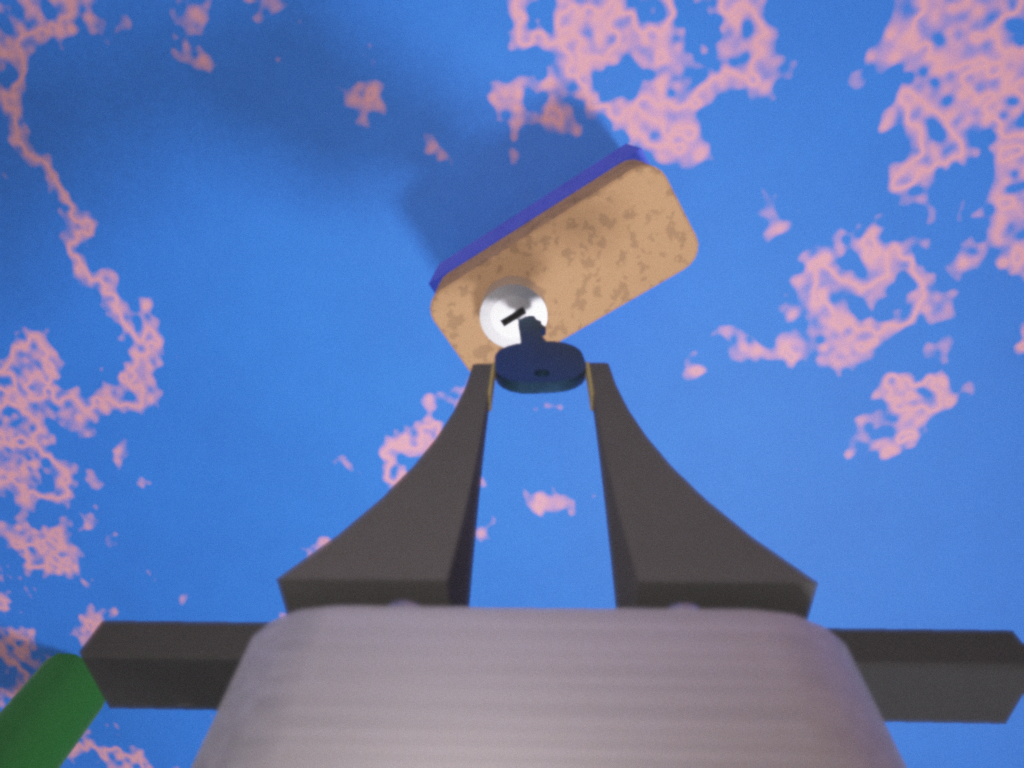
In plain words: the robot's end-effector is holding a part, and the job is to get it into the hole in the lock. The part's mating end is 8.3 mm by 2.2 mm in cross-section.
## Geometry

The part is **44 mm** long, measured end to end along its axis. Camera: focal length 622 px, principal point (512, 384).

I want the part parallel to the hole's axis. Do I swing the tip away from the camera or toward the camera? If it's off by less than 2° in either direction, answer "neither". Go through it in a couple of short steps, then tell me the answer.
If it were straight, the part would be seen about 18° from end-on
It's seen about 23° from end-on
Its tail end leans 23 - 18 = 5° away from the camera, so its tip points toward the camera
So: Away
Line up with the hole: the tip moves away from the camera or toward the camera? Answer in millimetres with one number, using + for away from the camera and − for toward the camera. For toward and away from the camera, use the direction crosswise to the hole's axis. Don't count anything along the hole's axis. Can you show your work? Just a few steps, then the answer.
Tip at (530, 318), hole at (513, 316)
Gap along the axis ≈ 6.3 mm
Pushed straight in, it lands at (530, 312)
Its miss has a component of 4.2 px toward the camera
Scale that way ≈ 3.0 px/mm
Offset = 4.2 / 3.0 = 1.4 mm
So: +1.4
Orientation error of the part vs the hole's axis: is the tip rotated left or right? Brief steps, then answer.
Tip at (530, 318)
30 mm back along its center line: (538, 361)
If it were straight, that would be at (532, 352)
The difference has a component of 6.5 px right
At about 3.74 px/mm, that's 6.5 / 3.74 = 1.7 mm
Its tail end leans asin(1.7 / 30) = 3° that way, so its tip points left
So: Left
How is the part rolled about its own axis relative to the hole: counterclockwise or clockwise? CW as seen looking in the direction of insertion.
Clockwise
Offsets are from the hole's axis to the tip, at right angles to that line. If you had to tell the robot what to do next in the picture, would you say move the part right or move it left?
I'd say move it left.
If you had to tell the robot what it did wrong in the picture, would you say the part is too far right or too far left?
I'd say it's too far right.
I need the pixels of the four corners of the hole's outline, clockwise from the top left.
(499, 320), (522, 306), (527, 313), (504, 327)
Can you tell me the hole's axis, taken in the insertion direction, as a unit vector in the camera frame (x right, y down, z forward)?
[0.01, -0.40, 0.92]
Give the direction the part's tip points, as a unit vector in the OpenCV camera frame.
[-0.05, -0.48, 0.88]
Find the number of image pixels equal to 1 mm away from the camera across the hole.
3.0
